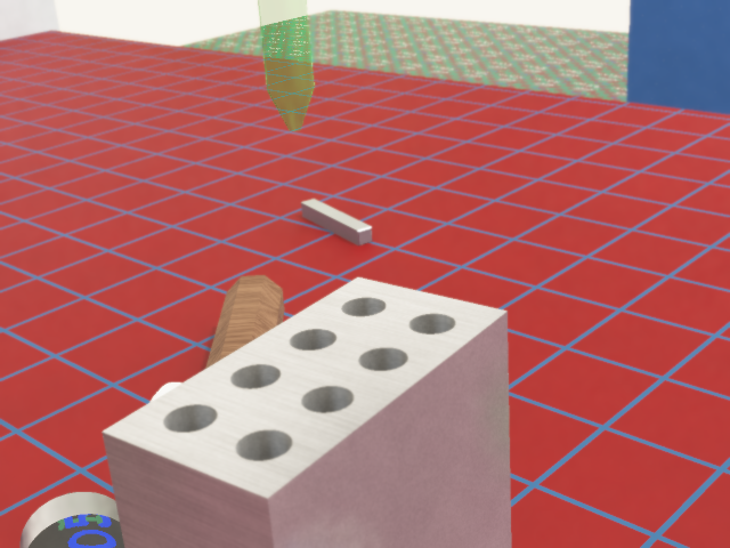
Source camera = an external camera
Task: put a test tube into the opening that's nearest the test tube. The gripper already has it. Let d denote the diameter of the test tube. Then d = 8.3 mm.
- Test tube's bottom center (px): (294, 129)
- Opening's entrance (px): (312, 339)
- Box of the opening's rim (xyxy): [289, 328, 336, 350]
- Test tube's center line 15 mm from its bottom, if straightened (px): (286, 45)
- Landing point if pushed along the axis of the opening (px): (315, 340)
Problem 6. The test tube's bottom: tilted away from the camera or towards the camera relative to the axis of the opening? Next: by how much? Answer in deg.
0°
